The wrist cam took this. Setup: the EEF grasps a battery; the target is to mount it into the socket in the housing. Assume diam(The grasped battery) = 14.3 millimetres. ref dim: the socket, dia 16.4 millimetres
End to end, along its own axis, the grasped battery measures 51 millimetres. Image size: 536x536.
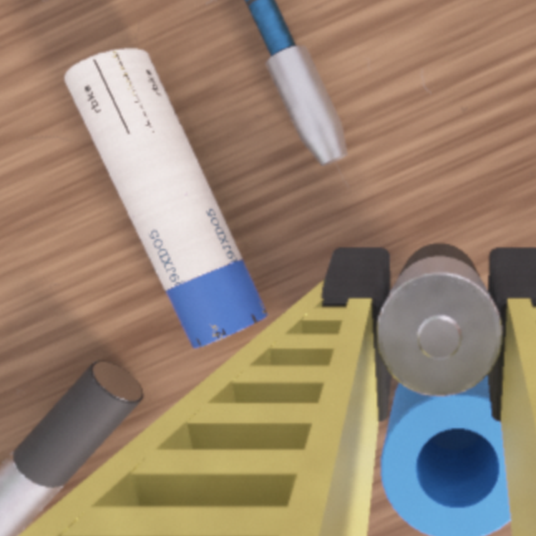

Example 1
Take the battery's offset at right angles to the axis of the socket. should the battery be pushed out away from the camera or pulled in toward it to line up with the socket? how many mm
pushed out away from the camera, 37 mm
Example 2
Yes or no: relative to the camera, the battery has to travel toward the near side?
No
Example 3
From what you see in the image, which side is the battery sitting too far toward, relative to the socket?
The left
